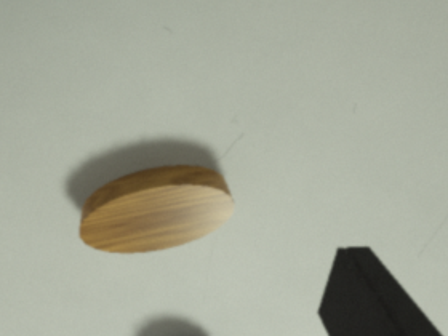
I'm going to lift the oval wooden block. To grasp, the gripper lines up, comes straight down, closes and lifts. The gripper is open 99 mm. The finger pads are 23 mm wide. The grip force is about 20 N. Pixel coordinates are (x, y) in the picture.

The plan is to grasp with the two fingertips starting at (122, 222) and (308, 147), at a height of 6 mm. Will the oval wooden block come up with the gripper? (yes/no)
no
